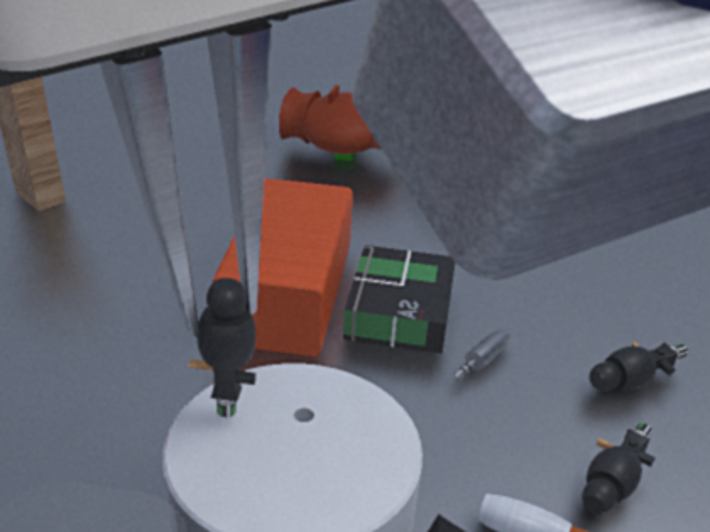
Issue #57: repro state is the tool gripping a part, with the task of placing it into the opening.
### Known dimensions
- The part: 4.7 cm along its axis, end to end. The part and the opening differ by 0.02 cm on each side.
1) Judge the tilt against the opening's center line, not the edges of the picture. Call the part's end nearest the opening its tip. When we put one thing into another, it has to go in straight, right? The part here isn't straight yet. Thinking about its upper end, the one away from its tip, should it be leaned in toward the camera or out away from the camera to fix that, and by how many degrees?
In toward the camera, 5 degrees.

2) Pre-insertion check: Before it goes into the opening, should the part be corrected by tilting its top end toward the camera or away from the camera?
Its top end should be tilted 5° toward the camera.

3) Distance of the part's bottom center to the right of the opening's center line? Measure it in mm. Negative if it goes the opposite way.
-25

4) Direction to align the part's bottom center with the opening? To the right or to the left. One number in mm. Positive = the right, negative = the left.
25

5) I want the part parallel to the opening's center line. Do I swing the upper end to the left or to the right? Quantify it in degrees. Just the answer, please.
left, 3°

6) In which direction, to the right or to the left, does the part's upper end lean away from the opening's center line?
right

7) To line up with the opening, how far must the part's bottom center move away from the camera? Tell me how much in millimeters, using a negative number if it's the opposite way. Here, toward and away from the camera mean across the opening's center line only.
0

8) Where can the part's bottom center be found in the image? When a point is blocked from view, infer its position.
[226, 411]

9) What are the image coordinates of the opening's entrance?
[304, 415]

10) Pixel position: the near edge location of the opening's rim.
[304, 422]

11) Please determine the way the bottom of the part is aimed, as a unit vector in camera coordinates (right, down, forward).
[-0.09, 0.81, 0.58]

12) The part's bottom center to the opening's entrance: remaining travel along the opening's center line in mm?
3 mm

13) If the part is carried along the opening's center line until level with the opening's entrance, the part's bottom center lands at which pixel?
[226, 418]

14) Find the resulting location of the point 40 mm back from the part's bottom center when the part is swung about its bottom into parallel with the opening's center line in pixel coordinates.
[219, 310]
